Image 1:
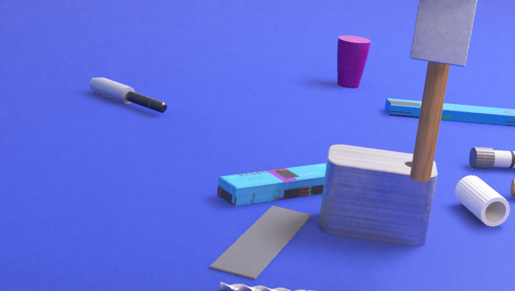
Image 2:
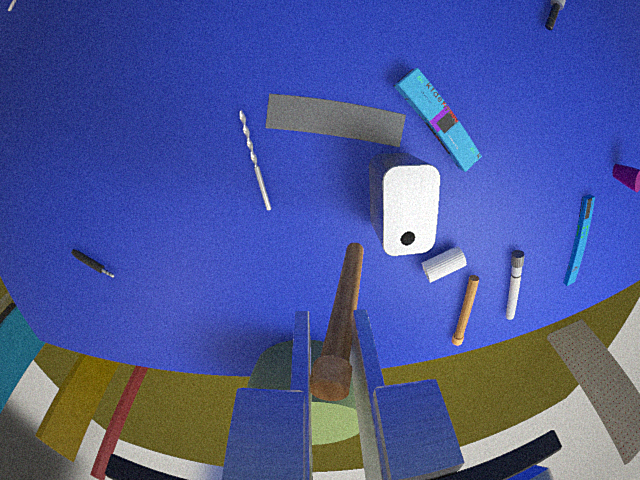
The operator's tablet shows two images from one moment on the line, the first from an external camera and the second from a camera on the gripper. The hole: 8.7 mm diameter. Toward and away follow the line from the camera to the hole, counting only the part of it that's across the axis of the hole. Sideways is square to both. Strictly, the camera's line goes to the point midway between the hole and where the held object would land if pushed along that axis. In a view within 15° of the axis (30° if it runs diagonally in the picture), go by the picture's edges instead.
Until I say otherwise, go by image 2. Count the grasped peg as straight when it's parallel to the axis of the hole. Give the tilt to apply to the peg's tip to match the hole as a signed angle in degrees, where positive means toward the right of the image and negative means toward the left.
-11°
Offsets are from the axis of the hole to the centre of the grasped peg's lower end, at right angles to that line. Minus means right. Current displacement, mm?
27 mm
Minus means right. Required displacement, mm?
-27 mm
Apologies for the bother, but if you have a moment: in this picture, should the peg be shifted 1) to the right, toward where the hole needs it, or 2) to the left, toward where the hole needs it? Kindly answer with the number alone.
1
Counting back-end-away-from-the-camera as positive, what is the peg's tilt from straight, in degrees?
-6 degrees
